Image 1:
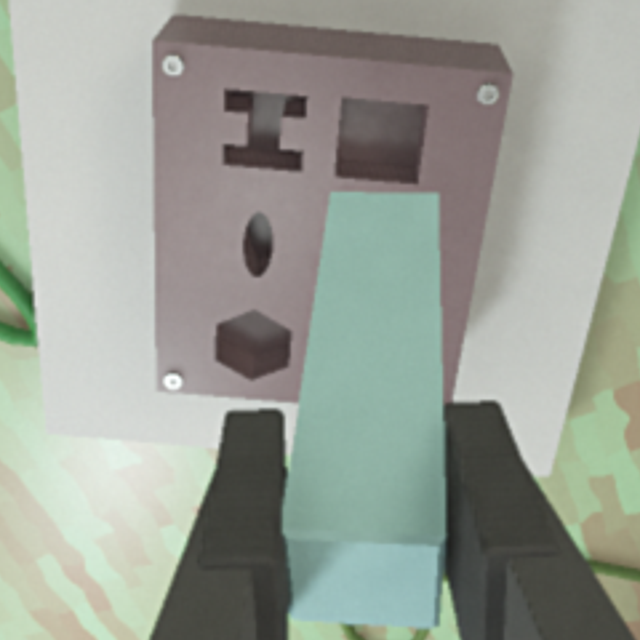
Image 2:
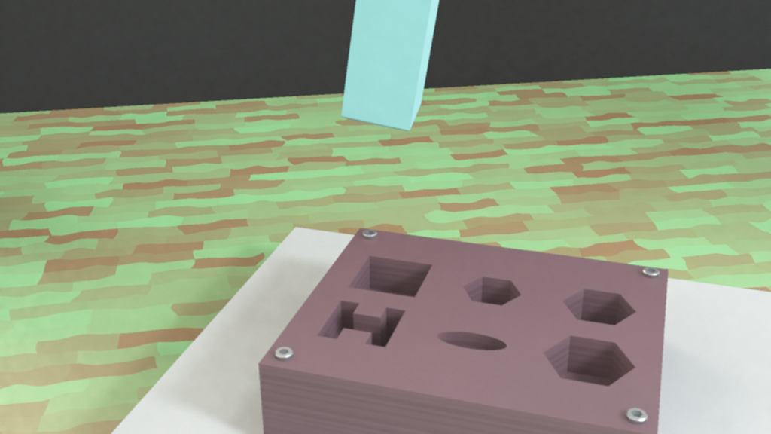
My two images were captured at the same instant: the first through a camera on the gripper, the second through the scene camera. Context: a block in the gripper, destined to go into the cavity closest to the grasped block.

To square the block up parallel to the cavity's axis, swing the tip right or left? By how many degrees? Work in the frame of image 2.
right, 8°

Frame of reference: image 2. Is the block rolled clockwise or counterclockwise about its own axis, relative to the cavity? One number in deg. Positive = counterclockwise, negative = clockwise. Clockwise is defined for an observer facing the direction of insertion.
6

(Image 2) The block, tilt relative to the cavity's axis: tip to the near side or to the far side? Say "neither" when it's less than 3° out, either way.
far side

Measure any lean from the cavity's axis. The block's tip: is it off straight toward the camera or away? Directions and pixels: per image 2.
Away, by 5°.

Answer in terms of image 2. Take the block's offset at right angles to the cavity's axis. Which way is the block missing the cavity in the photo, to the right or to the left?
It's missing it to the left.

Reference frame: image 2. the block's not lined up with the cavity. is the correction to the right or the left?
to the right
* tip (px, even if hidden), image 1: (384, 233)
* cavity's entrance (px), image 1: (380, 142)
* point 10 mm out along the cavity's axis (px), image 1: (381, 156)
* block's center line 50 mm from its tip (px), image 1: (372, 425)
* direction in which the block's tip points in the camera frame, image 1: [0.08, -0.60, 0.80]
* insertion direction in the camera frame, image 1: [0.03, -0.46, 0.89]
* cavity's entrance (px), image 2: (391, 275)
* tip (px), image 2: (381, 112)
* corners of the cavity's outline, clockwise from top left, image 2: (369, 255), (432, 264), (414, 297), (348, 287)
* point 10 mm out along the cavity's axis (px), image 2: (391, 248)
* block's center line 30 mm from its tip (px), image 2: (396, 17)
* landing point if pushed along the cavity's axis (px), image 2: (382, 275)
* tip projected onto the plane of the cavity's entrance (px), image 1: (379, 131)

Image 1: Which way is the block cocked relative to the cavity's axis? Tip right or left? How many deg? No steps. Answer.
right, 4°

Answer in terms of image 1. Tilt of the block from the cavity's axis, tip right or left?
right

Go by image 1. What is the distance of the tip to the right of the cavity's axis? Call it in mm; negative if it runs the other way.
-0.2

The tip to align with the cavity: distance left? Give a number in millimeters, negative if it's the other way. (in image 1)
-0.2
